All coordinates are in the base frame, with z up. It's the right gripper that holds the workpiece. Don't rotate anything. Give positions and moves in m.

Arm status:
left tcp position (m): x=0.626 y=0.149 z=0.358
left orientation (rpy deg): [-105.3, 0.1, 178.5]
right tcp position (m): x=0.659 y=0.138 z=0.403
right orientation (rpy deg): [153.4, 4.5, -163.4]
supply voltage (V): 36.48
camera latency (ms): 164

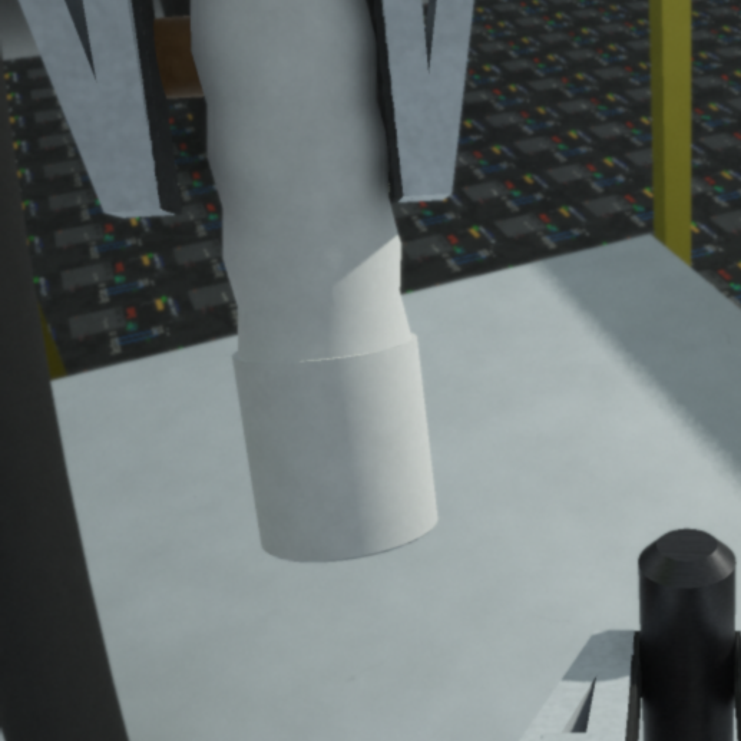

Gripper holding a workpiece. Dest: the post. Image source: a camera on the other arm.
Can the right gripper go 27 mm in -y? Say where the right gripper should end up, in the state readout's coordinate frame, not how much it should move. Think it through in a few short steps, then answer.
Now at x=0.659 y=0.138 z=0.403
Move by x=0.000 y=-0.027 z=0.000
x: 0.659 + 0.000 = 0.659
y: 0.138 - 0.027 = 0.111
z: 0.403 + 0.000 = 0.403
Answer: x=0.659 y=0.111 z=0.403
